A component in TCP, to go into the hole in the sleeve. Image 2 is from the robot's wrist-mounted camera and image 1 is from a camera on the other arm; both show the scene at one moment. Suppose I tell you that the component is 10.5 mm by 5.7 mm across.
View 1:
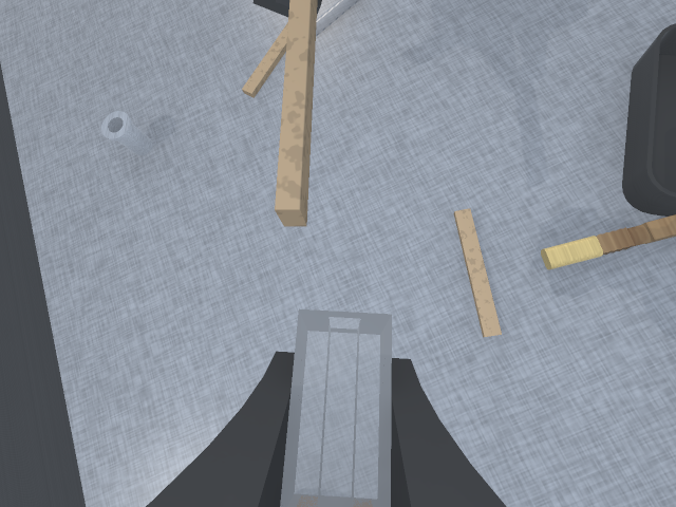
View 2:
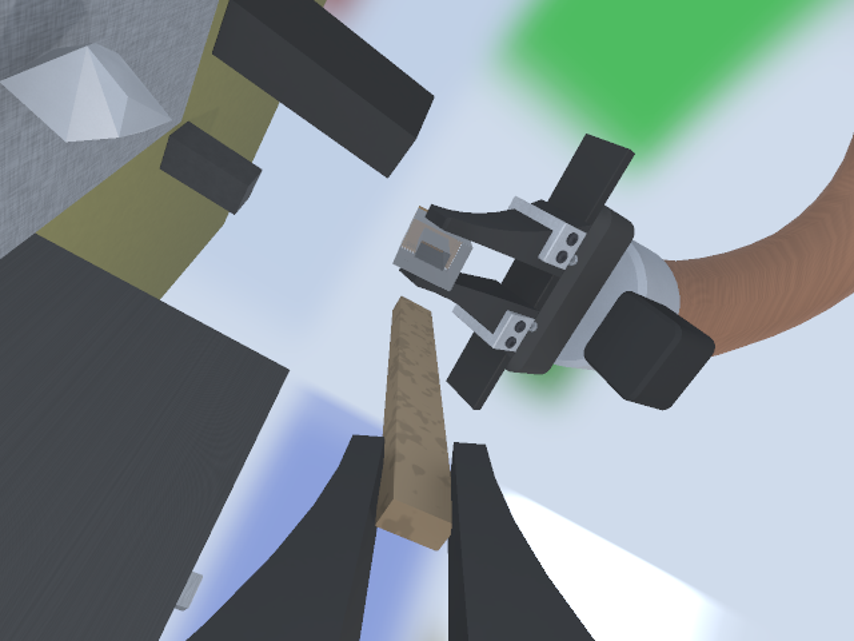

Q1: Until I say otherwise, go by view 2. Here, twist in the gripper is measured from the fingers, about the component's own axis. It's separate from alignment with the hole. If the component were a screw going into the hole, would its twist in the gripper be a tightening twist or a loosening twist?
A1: It would be a tightening twist of 26.4 degrees.

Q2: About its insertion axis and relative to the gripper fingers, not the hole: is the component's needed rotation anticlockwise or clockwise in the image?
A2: anticlockwise

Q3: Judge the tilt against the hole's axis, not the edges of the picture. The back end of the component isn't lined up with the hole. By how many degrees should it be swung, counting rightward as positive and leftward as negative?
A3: -3.4°

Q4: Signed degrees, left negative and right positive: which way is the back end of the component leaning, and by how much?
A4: +3.4°

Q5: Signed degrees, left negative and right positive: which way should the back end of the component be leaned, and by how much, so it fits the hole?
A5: -3.4°

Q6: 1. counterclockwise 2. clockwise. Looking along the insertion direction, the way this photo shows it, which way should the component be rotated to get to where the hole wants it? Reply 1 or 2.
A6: 1

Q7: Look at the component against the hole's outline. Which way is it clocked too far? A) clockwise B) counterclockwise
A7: A

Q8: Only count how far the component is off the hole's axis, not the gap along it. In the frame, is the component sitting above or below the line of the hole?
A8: Below

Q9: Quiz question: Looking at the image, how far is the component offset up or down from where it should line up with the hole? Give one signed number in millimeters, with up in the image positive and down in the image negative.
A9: -12.1 mm

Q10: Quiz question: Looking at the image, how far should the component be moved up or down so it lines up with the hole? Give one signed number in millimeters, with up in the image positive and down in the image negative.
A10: +12.1 mm

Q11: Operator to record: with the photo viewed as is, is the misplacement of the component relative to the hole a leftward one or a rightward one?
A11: Leftward

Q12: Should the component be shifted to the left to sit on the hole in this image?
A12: No

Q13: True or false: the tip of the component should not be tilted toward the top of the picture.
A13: True
